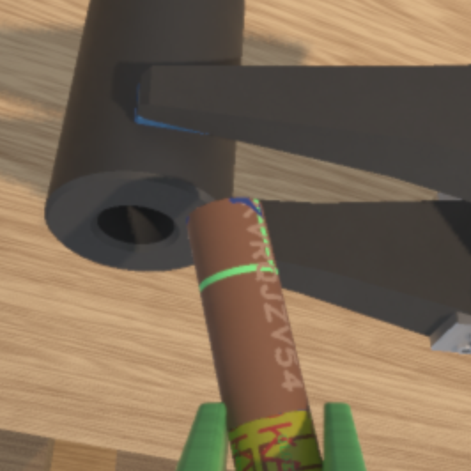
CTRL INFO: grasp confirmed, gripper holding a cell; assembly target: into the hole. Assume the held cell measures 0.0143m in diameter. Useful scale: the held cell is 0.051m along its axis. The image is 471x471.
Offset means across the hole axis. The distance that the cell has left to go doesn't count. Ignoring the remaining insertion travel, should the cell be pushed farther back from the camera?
Yes.
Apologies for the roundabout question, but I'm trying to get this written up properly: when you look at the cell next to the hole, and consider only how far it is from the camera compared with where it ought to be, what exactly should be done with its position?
Move it farther from the camera
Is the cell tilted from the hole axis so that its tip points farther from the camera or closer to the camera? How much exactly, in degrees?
10 degrees closer
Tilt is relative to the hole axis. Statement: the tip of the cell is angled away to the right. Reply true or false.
false
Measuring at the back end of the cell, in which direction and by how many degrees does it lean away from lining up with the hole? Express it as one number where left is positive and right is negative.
-16°
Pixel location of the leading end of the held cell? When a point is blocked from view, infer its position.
[223, 212]
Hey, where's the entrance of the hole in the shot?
[135, 229]
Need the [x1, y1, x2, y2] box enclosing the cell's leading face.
[185, 195, 261, 227]
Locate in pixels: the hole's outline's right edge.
[173, 233]
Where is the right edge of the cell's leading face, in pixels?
[261, 206]
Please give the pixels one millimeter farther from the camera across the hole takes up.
2.4
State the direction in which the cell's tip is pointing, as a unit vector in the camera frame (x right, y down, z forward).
[-0.24, -0.87, 0.43]
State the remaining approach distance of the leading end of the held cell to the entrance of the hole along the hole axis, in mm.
12.7 mm
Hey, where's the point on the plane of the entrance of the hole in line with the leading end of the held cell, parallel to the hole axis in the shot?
[227, 156]
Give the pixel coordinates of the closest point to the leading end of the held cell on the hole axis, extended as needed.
[127, 282]
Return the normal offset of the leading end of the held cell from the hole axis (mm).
34.5
